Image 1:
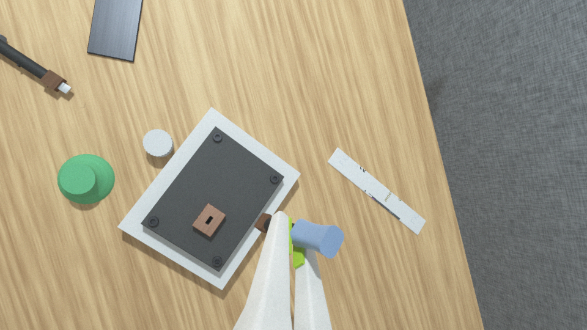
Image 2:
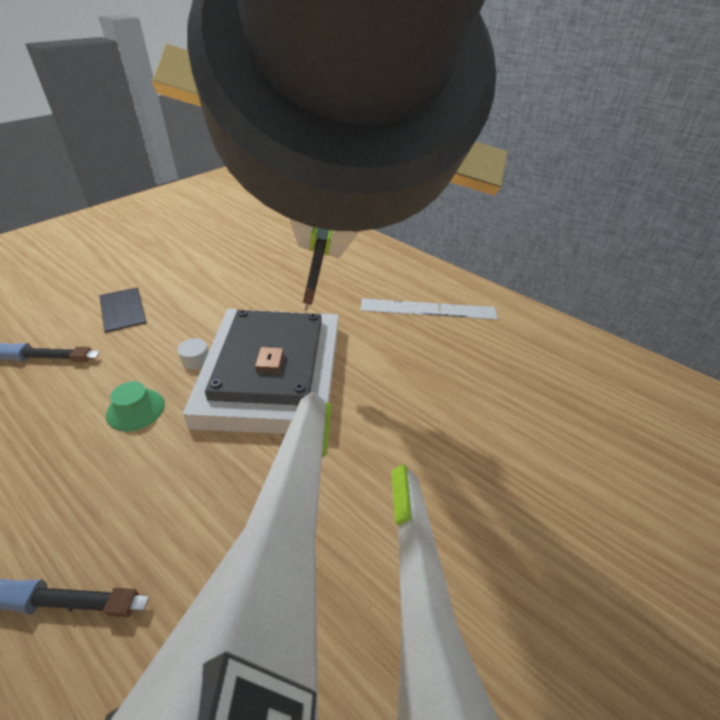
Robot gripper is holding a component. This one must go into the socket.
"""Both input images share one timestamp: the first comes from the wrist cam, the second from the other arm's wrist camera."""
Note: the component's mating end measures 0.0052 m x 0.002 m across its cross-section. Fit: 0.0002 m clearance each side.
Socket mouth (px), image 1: (209, 220)
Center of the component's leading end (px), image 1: (257, 220)
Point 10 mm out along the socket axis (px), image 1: (209, 222)
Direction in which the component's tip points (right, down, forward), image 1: [-0.53, 0.02, 0.85]
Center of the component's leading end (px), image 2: (306, 308)
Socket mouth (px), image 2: (269, 356)
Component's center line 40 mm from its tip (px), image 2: (320, 246)
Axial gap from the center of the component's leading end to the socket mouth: 24.4 mm
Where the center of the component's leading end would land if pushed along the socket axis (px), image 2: (308, 340)
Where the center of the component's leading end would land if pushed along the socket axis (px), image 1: (251, 216)
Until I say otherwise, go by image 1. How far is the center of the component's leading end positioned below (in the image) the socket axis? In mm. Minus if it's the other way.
-1.7
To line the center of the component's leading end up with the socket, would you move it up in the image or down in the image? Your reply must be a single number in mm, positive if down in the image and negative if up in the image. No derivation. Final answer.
1.7
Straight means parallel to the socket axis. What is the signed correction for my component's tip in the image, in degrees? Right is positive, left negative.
15°
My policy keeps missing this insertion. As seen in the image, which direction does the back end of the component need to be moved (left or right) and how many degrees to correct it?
Left, 15 degrees
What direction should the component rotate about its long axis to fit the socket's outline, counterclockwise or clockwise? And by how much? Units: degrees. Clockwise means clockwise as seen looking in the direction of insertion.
Can't tell exactly from this view: somewhere between 20° clockwise and 10° counterclockwise. A closer look or another angle would help.
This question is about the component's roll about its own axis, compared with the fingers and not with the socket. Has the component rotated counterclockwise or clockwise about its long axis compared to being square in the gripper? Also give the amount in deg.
Hard to tell from this view: somewhere between 11° clockwise and 19° counterclockwise. A closer look or another angle would help.
